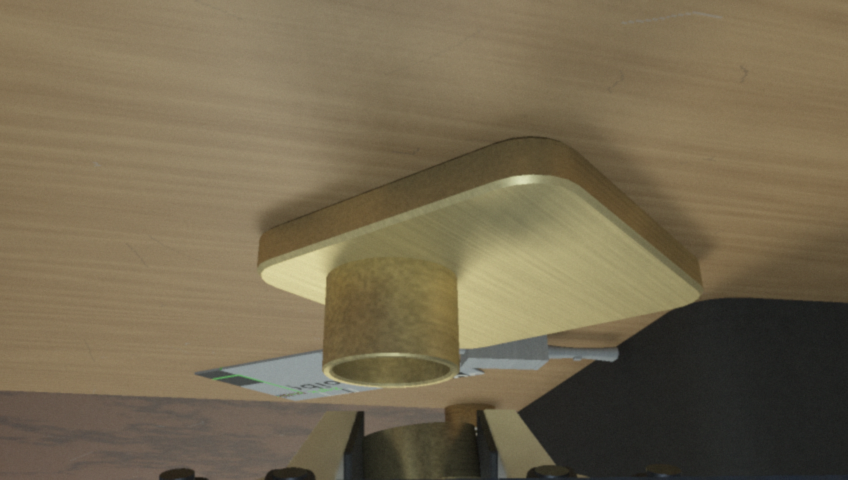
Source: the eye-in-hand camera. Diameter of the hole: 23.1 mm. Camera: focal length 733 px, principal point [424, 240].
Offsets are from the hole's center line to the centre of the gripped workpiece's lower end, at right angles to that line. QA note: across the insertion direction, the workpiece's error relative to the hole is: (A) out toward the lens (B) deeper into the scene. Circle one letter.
B
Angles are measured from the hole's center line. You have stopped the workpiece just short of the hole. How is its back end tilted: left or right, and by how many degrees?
Right, 6°
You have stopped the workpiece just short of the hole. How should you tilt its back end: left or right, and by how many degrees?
Left, 6°
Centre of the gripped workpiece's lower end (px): [418, 434]
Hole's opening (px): [391, 373]
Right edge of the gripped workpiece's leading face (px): [474, 427]
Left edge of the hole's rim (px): [332, 373]
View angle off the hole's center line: 77°
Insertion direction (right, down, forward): [-0.01, -0.92, 0.40]
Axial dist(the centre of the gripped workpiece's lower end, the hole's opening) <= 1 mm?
No
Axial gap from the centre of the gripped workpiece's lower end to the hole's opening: 11.1 mm
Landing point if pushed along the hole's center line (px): [417, 377]
